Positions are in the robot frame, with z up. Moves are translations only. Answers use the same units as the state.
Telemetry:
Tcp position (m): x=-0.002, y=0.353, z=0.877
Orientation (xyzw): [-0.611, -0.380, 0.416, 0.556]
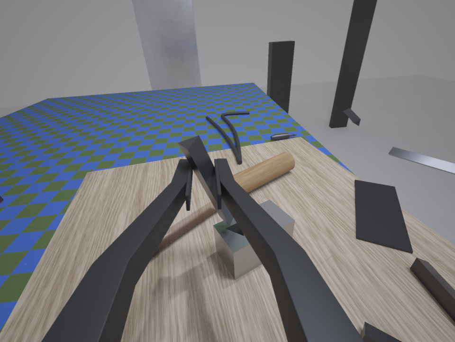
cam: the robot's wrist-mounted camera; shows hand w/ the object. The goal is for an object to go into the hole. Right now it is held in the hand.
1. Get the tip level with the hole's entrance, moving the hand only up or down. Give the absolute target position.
x=-0.002, y=0.353, z=0.868

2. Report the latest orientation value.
[-0.611, -0.380, 0.416, 0.556]

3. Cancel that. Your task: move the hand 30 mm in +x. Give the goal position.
x=0.028, y=0.353, z=0.877
